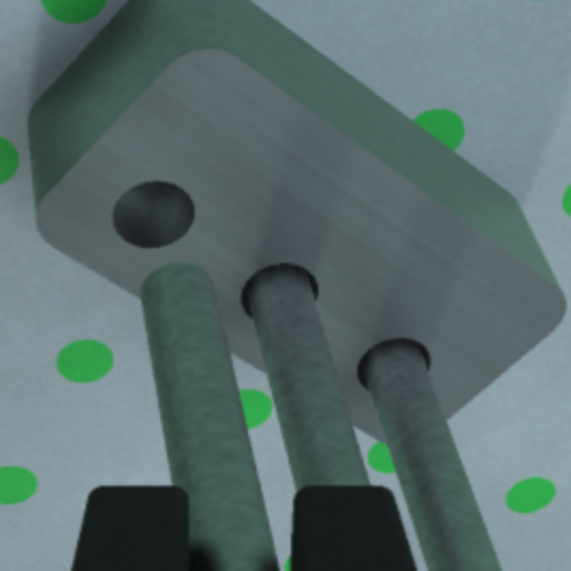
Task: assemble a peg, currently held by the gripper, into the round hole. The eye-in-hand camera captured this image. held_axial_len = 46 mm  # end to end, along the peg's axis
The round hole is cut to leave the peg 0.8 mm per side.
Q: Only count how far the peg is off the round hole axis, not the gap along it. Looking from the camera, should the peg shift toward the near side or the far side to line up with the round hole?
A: Far side
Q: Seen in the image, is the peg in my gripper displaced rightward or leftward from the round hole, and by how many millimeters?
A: Rightward, 0.9 mm
